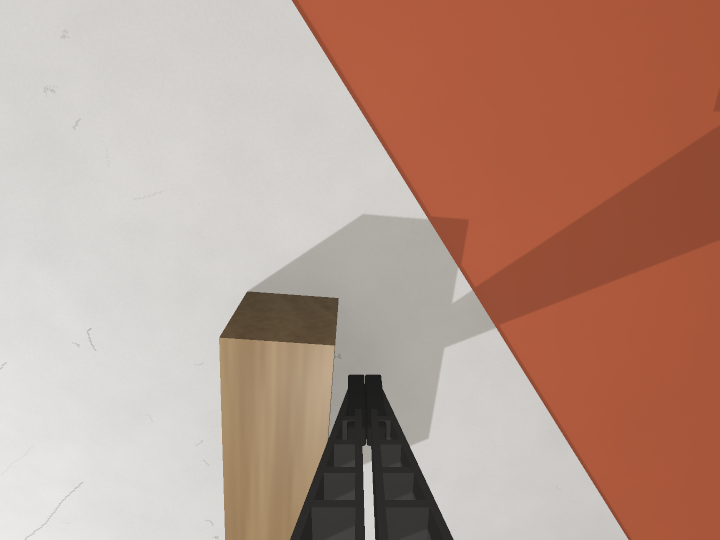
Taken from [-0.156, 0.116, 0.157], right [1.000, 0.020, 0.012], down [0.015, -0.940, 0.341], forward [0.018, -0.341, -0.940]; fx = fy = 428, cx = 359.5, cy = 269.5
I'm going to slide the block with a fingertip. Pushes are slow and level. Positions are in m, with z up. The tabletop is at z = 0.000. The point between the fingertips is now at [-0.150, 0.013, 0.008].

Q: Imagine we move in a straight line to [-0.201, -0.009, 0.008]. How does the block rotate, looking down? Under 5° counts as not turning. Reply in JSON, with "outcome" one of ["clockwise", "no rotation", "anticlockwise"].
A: {"outcome": "no rotation"}

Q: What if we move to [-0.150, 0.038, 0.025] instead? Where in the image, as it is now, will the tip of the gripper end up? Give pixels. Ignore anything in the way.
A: [367, 351]

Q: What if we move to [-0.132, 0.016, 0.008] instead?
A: [408, 376]

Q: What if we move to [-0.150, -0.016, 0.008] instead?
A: [362, 439]

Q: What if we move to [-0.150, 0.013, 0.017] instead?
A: [365, 395]

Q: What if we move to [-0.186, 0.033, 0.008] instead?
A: [274, 338]
